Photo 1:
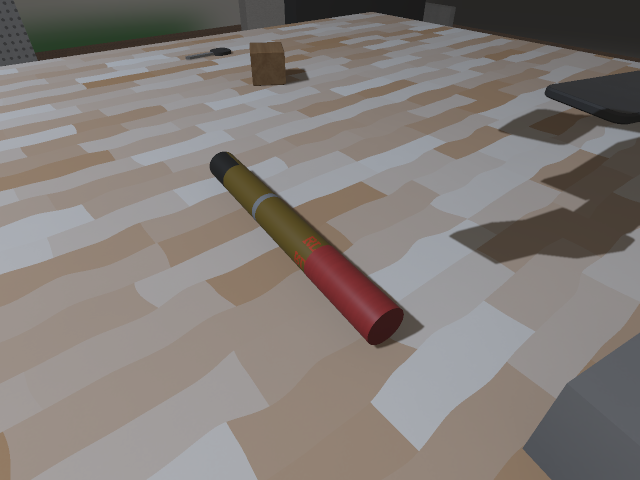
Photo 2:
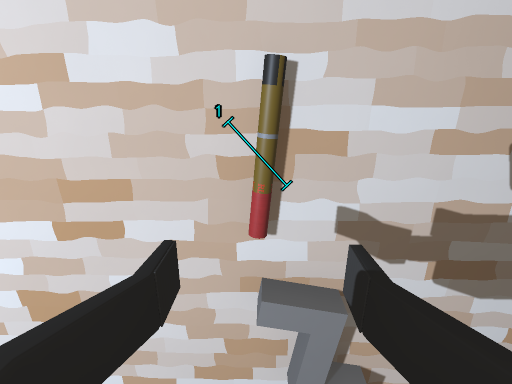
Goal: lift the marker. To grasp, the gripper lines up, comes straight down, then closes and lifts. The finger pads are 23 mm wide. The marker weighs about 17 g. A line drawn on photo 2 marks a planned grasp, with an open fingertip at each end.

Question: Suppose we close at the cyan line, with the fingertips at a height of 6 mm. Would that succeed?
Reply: Yes.

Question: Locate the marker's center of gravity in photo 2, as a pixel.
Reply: (265, 155)
